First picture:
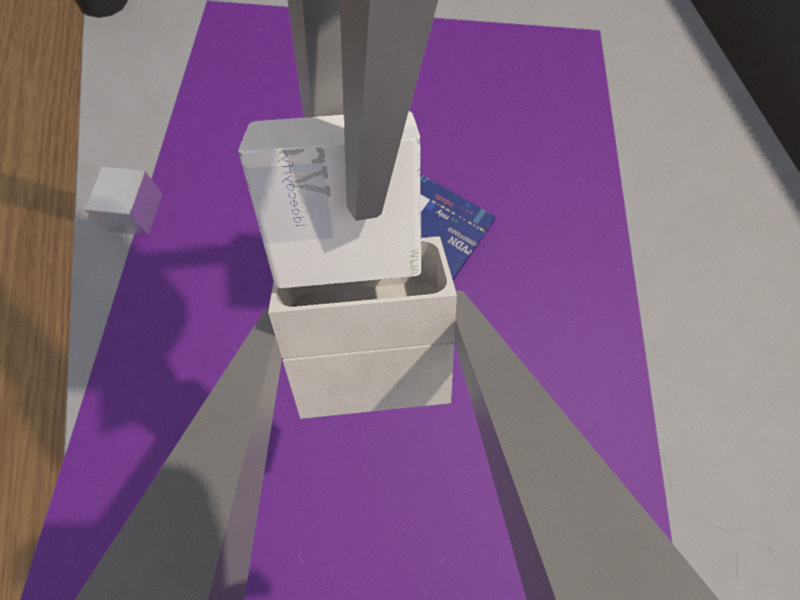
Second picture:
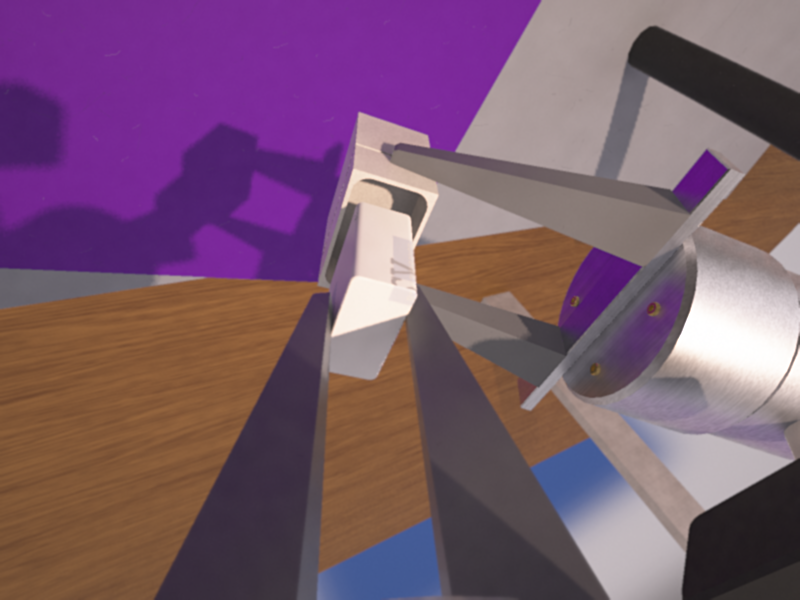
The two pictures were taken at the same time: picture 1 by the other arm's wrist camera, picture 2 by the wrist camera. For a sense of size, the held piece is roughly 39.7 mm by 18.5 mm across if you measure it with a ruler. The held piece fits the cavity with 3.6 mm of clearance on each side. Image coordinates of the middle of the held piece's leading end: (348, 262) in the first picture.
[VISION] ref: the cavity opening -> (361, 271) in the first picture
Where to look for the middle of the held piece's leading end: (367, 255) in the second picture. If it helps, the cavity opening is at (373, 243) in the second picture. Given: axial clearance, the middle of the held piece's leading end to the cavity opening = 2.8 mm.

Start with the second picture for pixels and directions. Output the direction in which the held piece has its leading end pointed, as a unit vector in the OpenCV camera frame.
[-0.03, -0.67, 0.74]
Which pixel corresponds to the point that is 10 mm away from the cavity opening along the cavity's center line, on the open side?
(373, 261)
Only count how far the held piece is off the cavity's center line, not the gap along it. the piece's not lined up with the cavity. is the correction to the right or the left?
to the right
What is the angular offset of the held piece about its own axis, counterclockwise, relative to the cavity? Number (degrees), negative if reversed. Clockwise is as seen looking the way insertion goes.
0.0
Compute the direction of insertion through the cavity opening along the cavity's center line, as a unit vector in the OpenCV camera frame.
[-0.03, -0.67, 0.74]
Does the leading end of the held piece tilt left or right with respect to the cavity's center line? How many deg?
Right, 0.2°
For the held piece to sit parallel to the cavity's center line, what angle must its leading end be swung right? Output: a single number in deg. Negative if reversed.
-0.2
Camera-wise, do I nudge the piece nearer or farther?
nearer
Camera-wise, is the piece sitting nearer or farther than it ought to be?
farther
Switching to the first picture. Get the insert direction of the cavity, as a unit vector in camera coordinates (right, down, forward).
[0.04, 0.75, 0.66]
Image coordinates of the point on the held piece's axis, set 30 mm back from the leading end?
(334, 162)
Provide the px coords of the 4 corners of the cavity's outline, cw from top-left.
(283, 252), (435, 239), (450, 292), (274, 308)
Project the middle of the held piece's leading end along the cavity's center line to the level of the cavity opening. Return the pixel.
(349, 270)
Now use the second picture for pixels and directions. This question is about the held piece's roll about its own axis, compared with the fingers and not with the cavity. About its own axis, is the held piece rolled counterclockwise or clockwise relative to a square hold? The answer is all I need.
Clockwise
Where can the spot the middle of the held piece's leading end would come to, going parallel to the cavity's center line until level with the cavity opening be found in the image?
(367, 250)
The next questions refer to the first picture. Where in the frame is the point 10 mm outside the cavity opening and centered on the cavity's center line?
(358, 242)
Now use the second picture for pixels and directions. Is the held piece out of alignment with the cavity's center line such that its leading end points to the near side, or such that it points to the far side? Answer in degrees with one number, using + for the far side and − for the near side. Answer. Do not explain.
0.1
